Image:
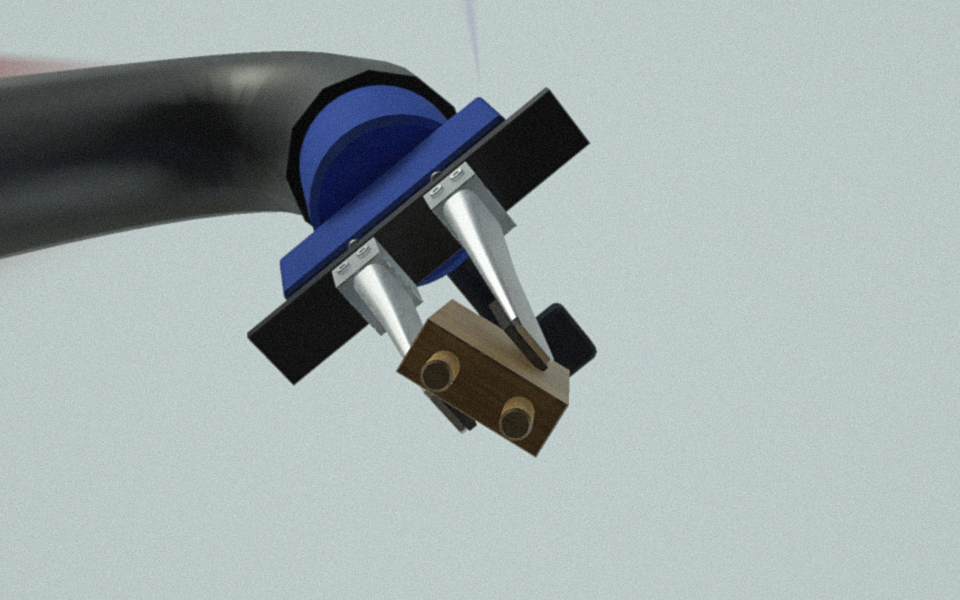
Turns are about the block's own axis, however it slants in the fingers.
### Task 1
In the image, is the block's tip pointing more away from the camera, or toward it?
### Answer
Toward

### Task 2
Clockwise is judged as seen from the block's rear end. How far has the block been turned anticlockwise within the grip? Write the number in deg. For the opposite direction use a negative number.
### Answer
-19.5

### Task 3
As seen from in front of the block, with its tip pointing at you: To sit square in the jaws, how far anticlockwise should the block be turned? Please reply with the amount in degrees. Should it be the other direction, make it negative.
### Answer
-19.5
